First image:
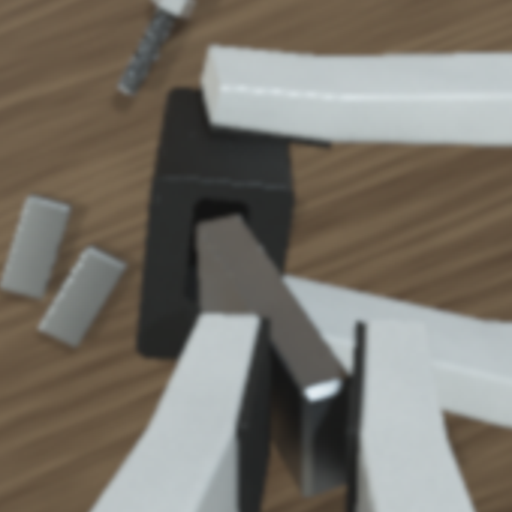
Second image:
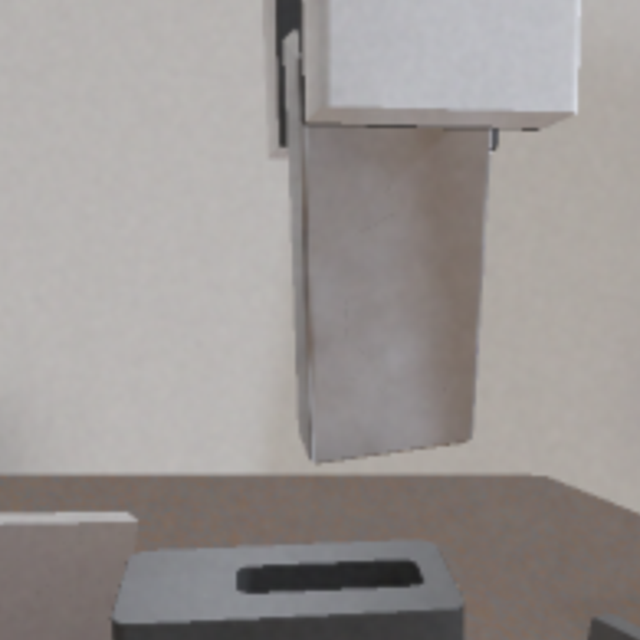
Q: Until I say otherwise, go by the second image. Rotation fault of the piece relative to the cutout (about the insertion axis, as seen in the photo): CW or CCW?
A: CCW
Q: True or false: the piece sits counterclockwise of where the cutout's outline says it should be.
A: True.
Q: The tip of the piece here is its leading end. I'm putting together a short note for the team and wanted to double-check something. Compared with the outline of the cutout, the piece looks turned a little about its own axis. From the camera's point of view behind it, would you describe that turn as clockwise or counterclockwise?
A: Counterclockwise
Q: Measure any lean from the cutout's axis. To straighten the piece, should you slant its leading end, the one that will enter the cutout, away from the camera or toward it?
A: toward
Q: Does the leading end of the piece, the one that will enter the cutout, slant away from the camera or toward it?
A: away
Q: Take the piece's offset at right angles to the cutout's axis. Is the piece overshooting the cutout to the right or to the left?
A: right
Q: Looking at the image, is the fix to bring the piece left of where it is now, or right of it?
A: The fix is to bring it left.
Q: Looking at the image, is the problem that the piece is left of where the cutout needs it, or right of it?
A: It's right of it.
